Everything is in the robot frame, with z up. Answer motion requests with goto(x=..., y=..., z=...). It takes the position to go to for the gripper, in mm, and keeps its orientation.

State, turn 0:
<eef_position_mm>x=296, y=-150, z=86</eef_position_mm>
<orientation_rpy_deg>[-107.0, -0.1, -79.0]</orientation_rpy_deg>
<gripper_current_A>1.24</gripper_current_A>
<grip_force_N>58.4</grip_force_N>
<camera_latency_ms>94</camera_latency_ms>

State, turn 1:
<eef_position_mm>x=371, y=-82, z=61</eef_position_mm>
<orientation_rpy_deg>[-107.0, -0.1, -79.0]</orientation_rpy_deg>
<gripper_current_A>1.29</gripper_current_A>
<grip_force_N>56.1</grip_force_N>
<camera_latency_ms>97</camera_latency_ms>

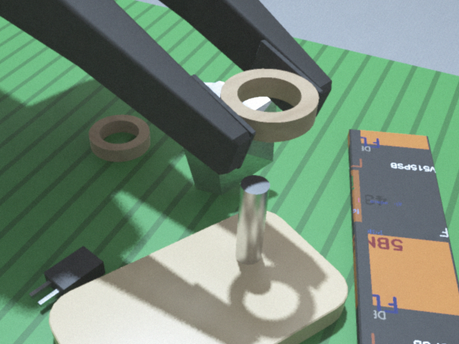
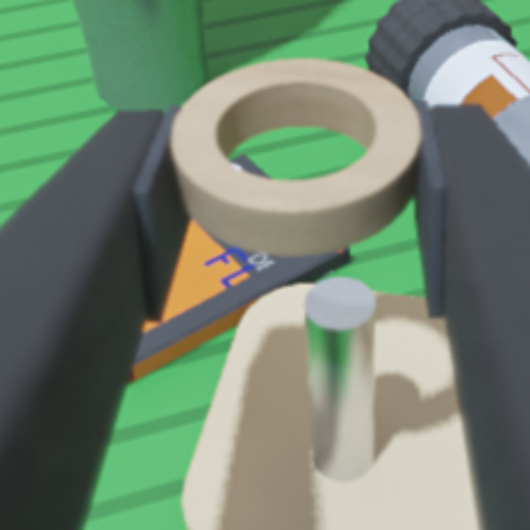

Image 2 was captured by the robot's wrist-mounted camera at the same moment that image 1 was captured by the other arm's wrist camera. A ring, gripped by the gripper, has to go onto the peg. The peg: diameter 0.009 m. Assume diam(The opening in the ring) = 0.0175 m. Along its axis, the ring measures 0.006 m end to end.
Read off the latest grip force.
56.1 N
